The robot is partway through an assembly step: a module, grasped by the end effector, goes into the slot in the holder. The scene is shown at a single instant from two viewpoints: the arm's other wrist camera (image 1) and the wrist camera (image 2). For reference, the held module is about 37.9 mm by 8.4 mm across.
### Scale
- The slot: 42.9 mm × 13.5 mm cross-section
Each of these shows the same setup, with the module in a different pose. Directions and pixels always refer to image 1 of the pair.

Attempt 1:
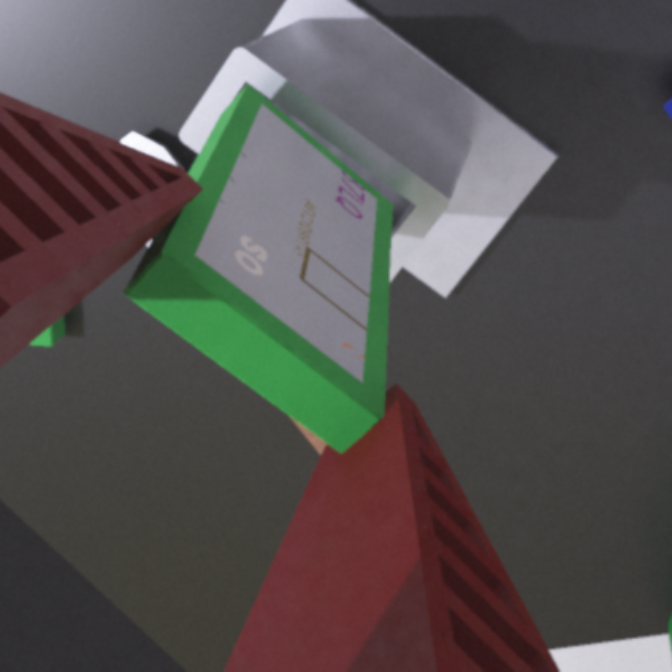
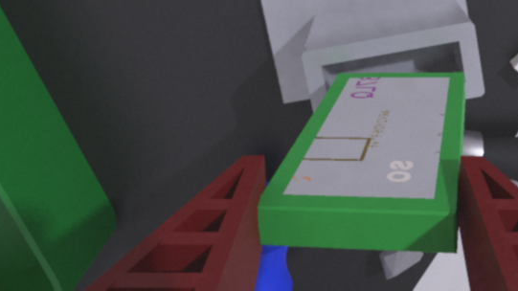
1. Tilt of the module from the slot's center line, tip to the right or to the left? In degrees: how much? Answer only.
7.8° left
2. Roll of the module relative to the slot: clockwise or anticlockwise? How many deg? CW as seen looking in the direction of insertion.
7.0° clockwise
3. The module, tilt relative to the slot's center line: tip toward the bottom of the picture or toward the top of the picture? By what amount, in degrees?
6.1° up
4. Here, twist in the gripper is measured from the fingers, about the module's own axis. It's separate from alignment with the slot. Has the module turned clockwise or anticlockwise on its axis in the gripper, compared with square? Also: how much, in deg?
3.6° anticlockwise
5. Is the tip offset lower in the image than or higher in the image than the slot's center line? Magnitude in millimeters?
3 mm higher
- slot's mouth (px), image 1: (313, 169)

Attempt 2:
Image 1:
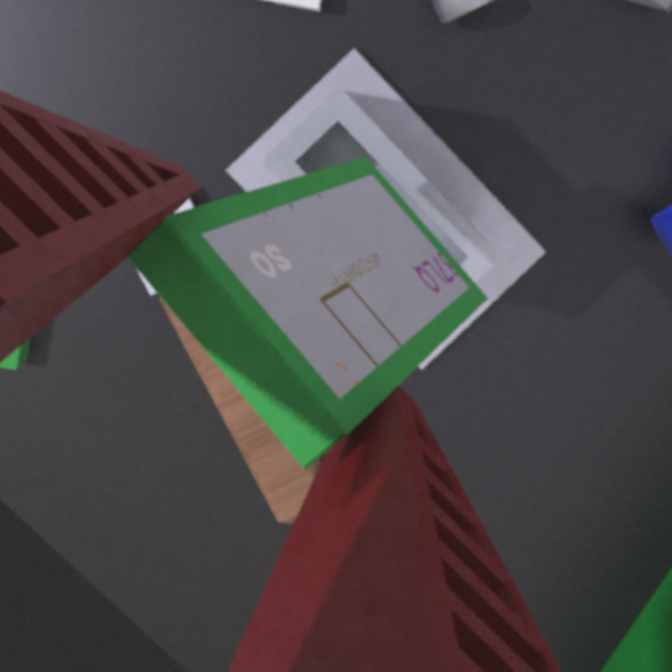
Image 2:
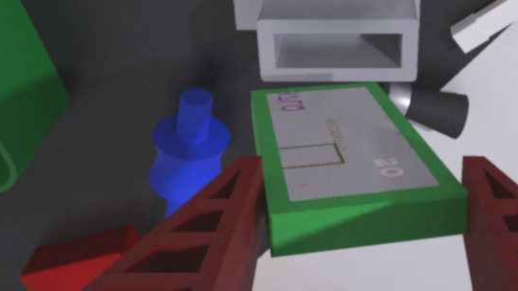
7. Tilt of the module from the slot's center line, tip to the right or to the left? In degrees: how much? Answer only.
20.3° right
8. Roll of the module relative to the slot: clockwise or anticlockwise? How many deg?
1.0° clockwise
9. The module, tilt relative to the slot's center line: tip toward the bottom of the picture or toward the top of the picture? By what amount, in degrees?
2.6° up
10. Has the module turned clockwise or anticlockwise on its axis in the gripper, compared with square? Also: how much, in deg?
0.8° anticlockwise
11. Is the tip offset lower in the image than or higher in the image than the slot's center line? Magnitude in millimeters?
3 mm lower
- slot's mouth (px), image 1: (382, 210)

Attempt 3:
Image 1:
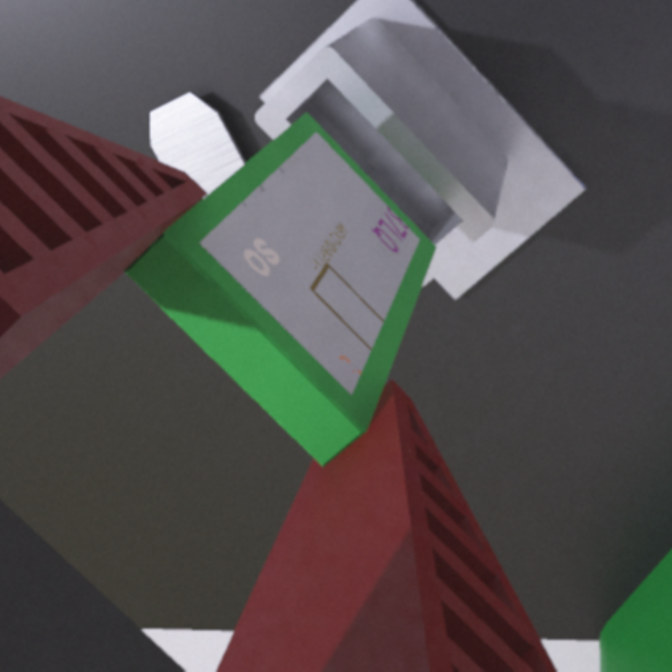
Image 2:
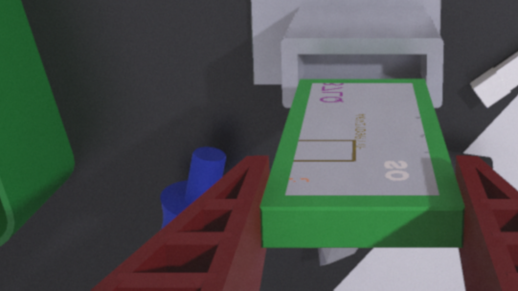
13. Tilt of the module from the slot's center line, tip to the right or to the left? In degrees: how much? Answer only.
0.0°
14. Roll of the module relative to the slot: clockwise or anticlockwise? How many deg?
0.0°
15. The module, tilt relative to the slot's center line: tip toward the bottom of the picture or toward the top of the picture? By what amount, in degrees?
0.0°
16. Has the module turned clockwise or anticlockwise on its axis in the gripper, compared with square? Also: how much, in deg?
0.0°
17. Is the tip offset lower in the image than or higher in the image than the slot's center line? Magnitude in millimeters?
0 mm
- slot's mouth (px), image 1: (374, 170)

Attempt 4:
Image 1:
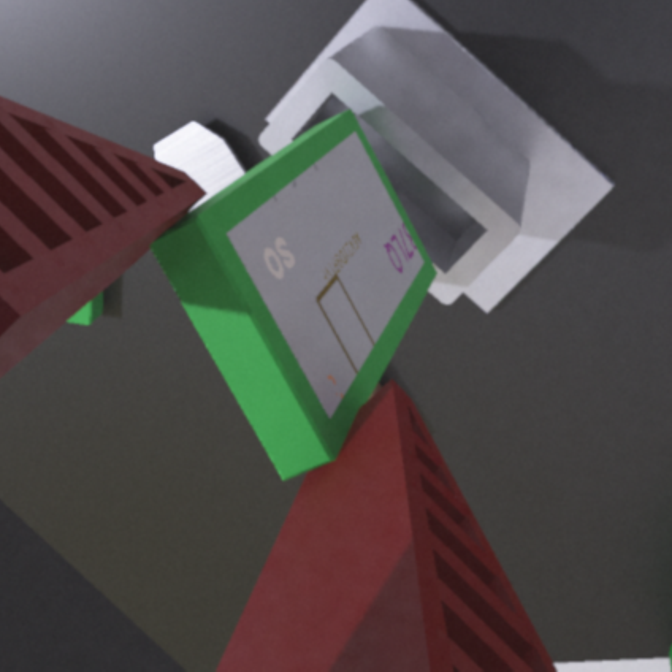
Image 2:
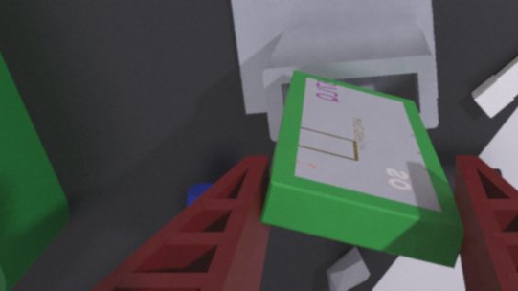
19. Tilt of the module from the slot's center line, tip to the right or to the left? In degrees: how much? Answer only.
3.2° right
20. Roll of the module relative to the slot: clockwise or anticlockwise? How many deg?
21.1° clockwise
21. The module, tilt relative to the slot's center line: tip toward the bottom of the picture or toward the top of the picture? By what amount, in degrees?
0.9° down
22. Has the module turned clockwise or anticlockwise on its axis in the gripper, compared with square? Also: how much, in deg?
15.9° clockwise
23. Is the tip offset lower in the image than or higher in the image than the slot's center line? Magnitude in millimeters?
2 mm lower
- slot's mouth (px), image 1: (389, 184)
